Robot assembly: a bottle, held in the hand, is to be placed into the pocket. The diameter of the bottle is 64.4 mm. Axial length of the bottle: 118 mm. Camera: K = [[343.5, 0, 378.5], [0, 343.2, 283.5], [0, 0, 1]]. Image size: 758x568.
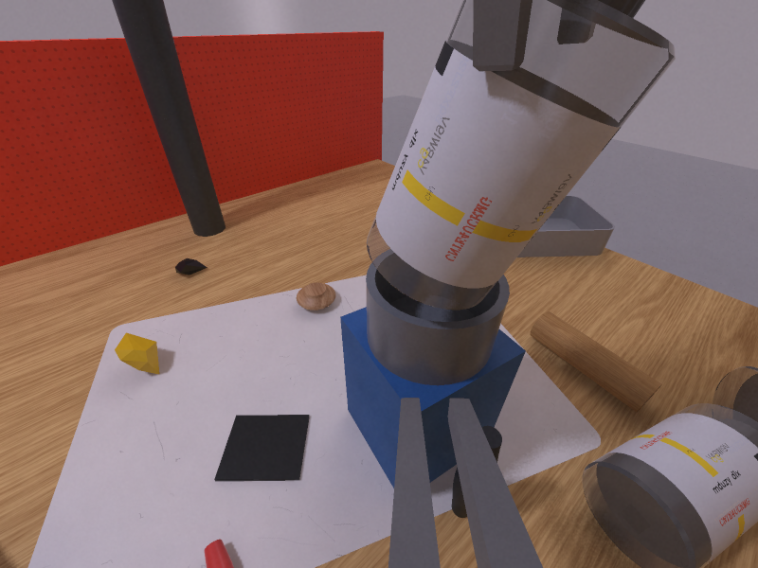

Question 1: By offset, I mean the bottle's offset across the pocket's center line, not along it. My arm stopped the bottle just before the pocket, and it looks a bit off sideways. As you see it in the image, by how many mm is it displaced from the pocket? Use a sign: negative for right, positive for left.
+6.0 mm
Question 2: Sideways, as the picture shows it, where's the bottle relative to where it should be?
Too far left
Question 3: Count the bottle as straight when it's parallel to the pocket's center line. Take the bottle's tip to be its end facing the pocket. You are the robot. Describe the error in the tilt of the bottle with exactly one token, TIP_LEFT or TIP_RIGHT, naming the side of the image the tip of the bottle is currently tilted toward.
TIP_LEFT
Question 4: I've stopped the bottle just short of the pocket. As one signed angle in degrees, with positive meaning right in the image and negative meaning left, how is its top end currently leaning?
19°
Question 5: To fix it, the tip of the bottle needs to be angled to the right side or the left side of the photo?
It needs to be angled to the right side.
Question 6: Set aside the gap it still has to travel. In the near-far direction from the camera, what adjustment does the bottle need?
Move it farther from the camera.
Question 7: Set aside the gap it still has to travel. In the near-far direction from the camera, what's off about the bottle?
It's too near the camera.
